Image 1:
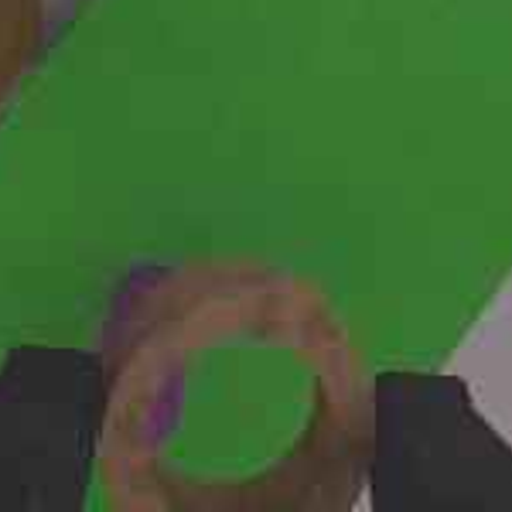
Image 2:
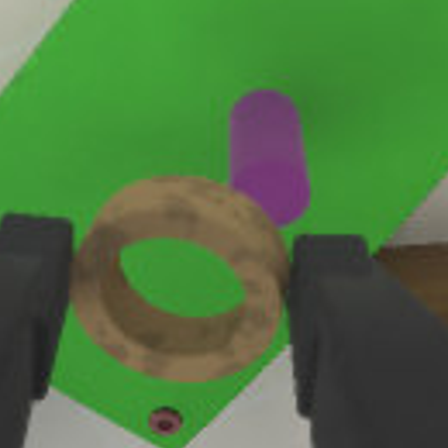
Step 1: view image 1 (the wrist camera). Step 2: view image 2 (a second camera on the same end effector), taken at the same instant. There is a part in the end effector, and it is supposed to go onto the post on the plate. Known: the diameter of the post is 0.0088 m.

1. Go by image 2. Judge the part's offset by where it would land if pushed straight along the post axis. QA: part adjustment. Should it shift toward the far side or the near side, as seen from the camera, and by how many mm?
Near side, 4.2 mm
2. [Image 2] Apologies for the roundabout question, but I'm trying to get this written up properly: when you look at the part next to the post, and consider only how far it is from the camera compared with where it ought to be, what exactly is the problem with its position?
It's too far from the camera
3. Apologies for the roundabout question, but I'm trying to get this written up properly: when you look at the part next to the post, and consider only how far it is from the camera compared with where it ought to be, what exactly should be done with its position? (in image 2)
Move it closer to the camera
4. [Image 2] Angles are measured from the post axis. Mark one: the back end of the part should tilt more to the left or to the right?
right
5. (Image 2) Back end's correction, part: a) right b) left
a
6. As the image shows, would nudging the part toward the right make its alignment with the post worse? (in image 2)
No
